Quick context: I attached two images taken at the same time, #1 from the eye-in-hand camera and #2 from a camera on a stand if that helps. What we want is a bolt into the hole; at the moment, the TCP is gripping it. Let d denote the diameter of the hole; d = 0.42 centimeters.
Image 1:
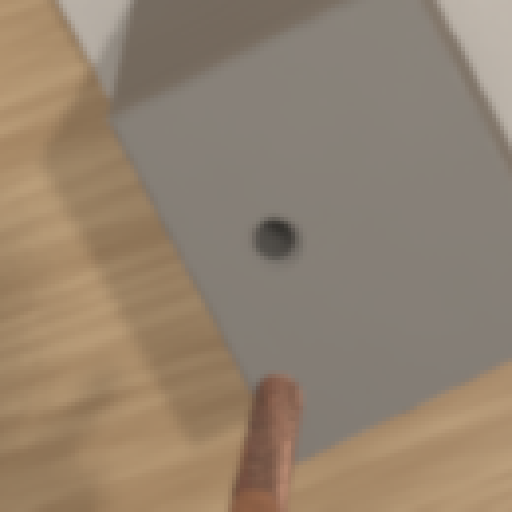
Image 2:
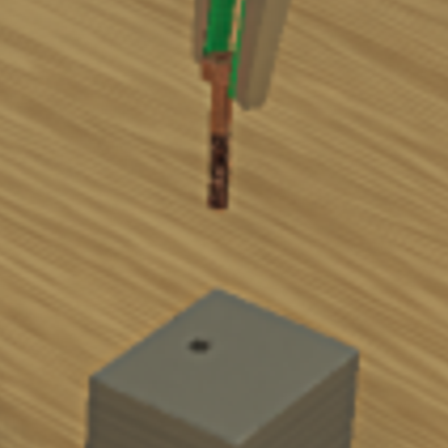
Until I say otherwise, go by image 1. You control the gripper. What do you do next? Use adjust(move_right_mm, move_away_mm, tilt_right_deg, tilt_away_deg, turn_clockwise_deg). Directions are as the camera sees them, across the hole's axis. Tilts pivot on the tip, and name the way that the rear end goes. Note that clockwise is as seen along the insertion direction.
adjust(0.2, 2.3, 8, 2, 0)
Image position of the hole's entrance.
(274, 243)
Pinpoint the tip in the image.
(279, 396)
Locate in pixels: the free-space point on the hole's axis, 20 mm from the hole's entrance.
(280, 361)
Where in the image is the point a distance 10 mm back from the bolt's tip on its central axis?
(264, 474)
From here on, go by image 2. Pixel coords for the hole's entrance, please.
(198, 343)
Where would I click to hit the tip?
(218, 206)
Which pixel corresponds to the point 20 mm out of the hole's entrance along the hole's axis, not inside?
(204, 250)
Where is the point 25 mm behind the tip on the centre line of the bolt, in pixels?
(222, 77)
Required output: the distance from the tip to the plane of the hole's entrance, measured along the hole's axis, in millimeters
28.6 mm
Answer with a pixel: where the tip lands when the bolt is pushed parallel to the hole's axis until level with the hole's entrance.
(209, 339)
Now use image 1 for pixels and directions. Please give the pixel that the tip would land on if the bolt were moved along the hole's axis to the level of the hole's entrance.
(271, 220)
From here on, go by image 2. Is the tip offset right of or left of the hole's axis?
right
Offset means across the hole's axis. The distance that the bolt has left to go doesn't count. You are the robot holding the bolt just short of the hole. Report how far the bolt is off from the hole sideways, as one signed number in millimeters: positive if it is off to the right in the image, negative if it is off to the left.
+1.9 mm
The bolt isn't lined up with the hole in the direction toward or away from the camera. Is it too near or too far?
Too far
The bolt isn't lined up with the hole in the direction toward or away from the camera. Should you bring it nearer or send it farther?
Nearer
